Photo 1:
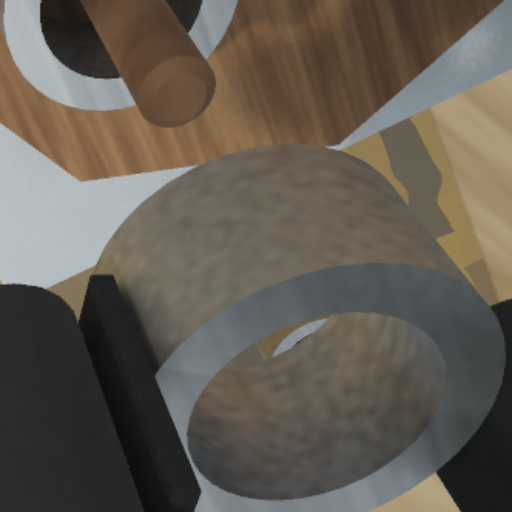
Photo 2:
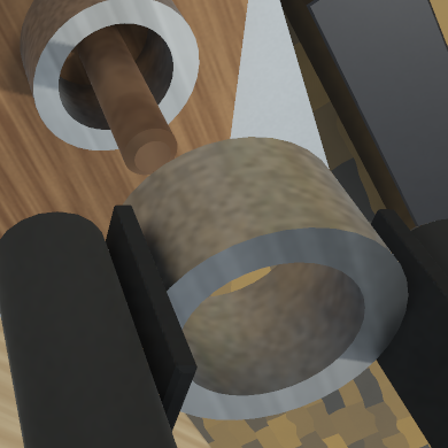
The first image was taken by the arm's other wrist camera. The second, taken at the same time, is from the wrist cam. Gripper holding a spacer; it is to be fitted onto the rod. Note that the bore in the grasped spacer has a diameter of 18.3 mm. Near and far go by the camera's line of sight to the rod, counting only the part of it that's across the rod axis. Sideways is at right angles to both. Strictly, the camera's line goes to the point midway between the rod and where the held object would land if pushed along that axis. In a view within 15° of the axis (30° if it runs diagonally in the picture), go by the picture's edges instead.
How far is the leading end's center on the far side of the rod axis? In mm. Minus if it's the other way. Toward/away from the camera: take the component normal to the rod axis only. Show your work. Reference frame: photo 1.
Photo 1: leading end at (243, 284), rod at (180, 98)
Photo 2: leading end at (219, 236), rod at (152, 156)
Let g be the gap along the axis, d the offset away from photo 1's camera, and s the offset to the right in photo 1
s ≈ -3.2 mm
In photo 1 it looks 15.8 mm out along the axis: 0.54 g + 0.84 d + 0.02 s = 15.8
In photo 2 it looks 11.5 mm out along the axis: 0.59 g - 0.8 d + 0.08 s = 11.5
Solving: g = 24.3 mm, d = 3.2 mm
=> 3.2
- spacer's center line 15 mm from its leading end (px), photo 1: (309, 404)
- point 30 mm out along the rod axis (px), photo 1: (289, 279)
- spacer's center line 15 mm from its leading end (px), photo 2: (266, 327)
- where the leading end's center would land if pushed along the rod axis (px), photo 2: (163, 128)
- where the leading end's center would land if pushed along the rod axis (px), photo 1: (164, 140)
